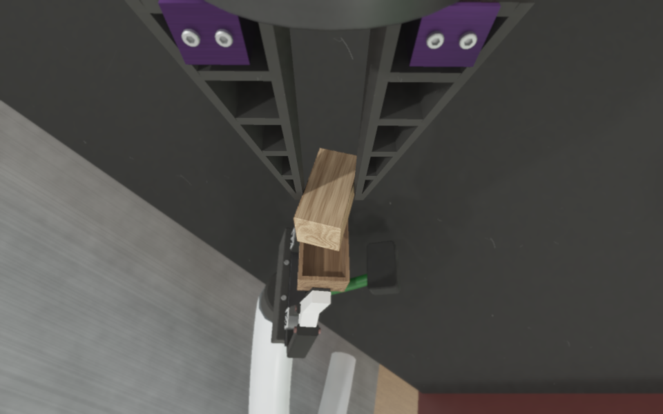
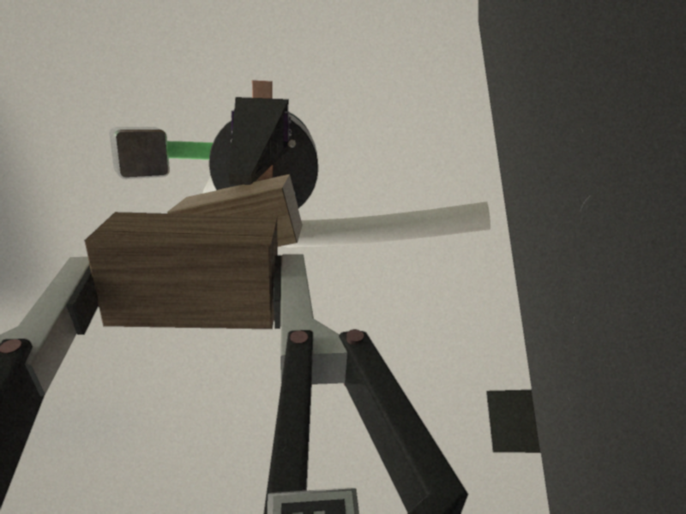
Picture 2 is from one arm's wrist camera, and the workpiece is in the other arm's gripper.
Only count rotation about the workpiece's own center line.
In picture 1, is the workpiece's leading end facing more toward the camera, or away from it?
Away
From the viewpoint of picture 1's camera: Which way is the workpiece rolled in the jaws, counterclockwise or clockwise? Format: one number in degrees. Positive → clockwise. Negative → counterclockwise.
15
